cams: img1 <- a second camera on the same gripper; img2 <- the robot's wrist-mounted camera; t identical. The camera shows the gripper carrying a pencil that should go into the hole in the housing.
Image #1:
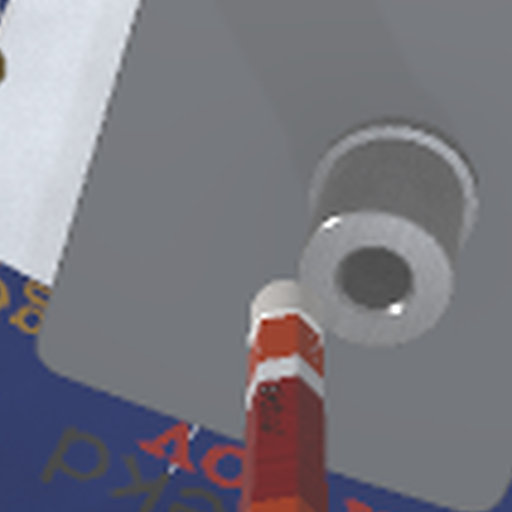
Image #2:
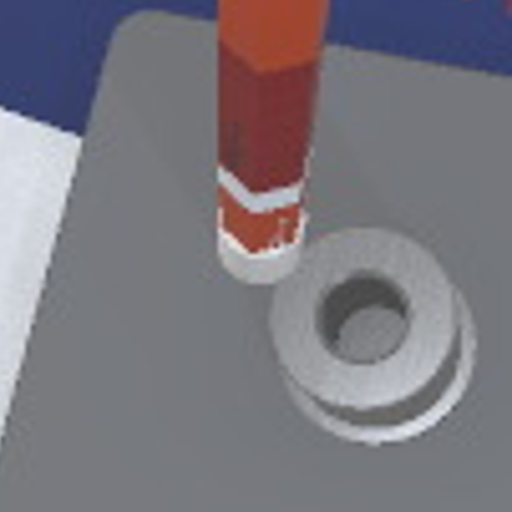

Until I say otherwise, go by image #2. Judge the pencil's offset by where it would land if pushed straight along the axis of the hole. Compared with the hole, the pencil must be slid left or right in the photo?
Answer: Right

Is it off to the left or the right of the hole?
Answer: left

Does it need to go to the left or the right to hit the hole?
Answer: right

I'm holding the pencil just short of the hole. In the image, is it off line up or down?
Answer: up

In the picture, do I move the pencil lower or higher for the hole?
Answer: Move it lower in the picture.

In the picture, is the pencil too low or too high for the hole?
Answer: It's too high in the picture.

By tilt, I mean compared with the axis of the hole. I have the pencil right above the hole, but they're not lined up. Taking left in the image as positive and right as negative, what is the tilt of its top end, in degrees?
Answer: -8°

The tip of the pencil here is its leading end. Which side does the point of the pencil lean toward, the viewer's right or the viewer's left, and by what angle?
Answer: The viewer's left, 8°

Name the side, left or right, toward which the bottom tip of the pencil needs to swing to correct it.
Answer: right

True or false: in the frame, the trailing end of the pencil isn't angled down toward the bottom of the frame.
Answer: True

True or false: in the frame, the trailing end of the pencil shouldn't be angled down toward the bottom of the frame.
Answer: False

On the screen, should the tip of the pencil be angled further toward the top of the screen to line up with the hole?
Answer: Yes
